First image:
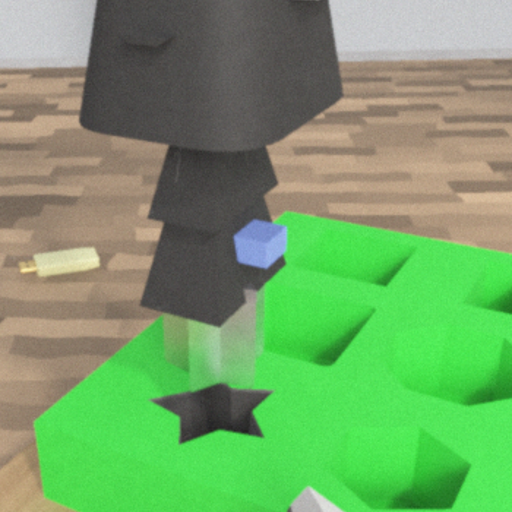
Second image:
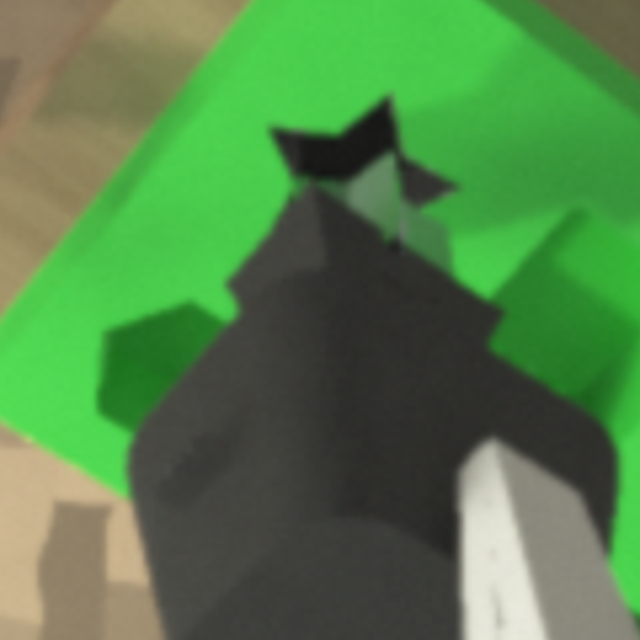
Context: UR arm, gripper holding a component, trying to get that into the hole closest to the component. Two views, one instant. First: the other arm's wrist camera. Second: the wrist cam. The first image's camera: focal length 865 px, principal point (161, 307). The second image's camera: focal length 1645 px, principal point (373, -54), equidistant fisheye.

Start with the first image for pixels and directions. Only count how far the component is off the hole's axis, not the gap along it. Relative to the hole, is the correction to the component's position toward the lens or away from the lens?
Toward the lens
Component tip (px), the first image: (216, 367)
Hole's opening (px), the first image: (214, 407)
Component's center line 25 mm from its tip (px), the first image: (215, 266)
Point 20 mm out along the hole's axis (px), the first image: (213, 331)
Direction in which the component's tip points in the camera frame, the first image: [0.04, 0.87, 0.49]
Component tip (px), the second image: (362, 222)
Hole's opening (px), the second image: (354, 185)
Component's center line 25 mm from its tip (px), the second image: (366, 315)
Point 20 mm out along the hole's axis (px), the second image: (356, 252)
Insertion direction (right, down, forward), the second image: [-0.03, -0.31, 0.95]
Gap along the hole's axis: 10.1 mm
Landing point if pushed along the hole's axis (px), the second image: (360, 190)
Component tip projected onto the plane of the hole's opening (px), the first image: (216, 404)
